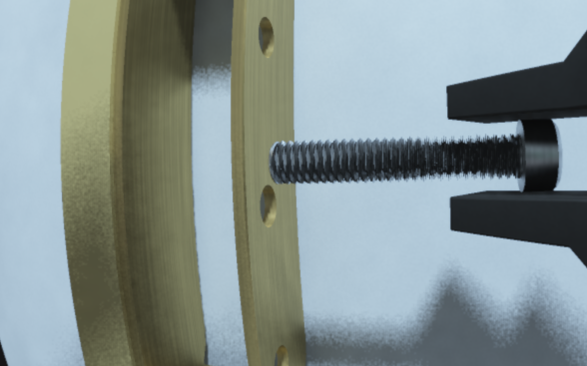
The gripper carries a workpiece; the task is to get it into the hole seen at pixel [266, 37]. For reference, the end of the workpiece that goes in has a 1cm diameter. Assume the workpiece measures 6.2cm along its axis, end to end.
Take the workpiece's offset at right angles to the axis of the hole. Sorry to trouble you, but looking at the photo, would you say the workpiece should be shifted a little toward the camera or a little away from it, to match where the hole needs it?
away
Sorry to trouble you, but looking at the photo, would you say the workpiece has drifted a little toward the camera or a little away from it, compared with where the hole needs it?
toward
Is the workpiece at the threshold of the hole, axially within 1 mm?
No
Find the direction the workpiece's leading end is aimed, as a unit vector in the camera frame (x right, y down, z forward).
[-0.99, 0.03, 0.10]
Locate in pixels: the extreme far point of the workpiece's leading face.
[283, 159]
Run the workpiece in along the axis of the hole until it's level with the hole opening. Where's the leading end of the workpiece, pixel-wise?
[243, 163]
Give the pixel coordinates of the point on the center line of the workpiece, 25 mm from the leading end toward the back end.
[384, 160]
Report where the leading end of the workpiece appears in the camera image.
[275, 162]
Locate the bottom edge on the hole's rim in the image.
[267, 57]
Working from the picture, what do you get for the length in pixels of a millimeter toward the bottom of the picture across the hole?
3.7
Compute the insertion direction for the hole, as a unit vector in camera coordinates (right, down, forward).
[-0.99, 0.03, 0.10]
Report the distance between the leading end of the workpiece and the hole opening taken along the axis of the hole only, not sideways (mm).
8.2
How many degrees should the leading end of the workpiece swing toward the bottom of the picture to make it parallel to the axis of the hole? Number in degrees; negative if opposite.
0
